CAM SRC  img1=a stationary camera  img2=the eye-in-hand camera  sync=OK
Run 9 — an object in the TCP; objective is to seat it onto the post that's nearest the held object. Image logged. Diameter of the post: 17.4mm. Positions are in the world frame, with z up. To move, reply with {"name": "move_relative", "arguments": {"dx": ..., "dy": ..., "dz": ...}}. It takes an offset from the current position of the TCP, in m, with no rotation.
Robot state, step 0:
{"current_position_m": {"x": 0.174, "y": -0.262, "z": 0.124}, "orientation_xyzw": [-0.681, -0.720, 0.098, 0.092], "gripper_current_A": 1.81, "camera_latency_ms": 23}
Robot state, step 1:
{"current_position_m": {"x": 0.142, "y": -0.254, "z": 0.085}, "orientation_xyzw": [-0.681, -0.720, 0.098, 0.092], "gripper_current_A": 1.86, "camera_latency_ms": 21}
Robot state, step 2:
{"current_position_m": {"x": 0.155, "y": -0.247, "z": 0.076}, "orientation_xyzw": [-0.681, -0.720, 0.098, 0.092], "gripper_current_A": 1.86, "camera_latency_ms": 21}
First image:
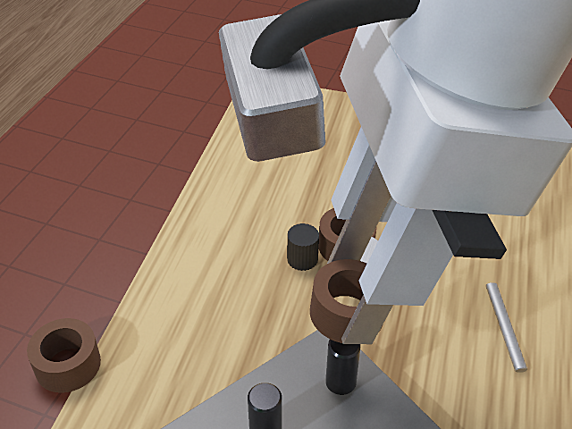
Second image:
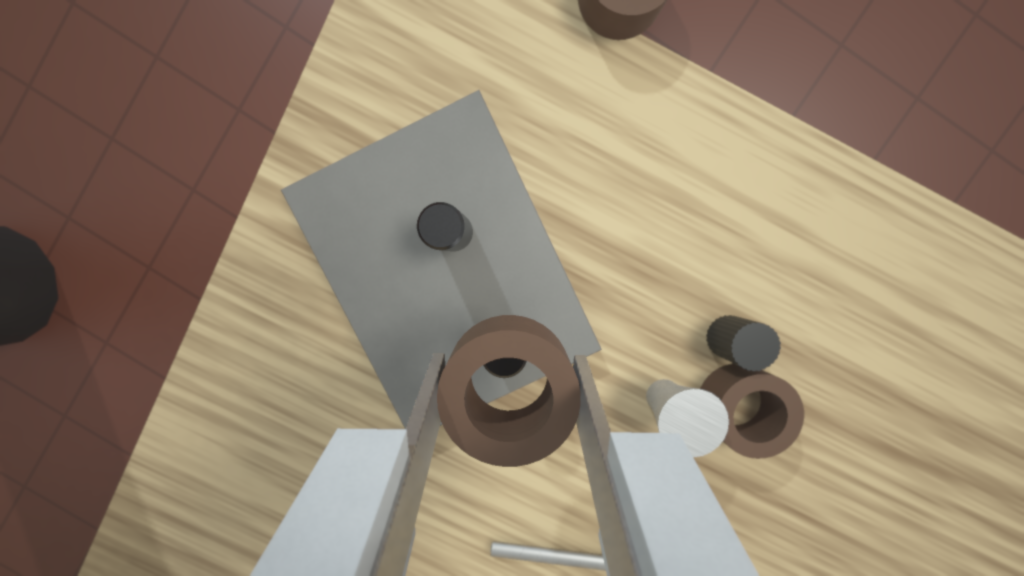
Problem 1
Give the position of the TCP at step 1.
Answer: {"x": 0.142, "y": -0.254, "z": 0.085}
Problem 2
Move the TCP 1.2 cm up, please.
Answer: {"name": "move_relative", "arguments": {"dx": 0.000, "dy": 0.000, "dz": 0.012}}
